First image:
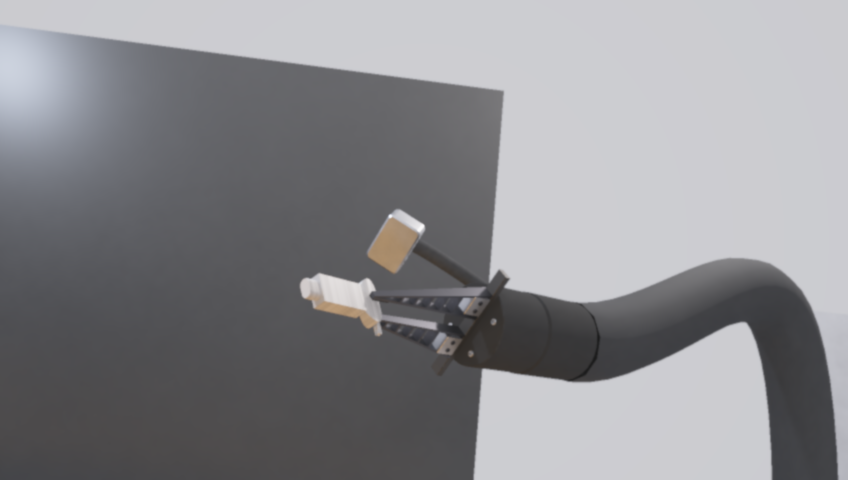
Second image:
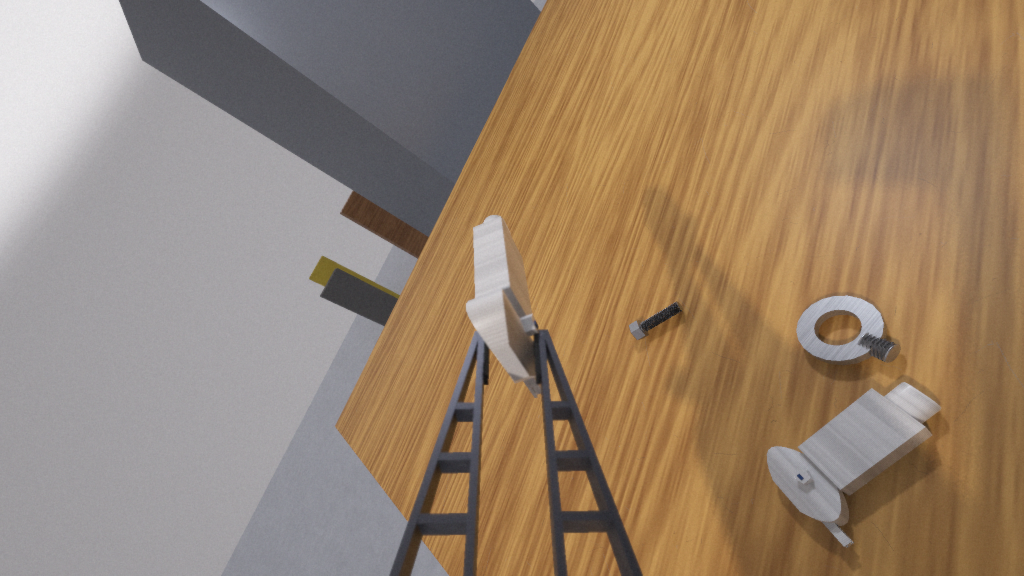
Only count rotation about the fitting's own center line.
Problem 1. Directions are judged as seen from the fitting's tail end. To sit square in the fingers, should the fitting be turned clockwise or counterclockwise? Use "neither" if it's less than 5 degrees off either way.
clockwise
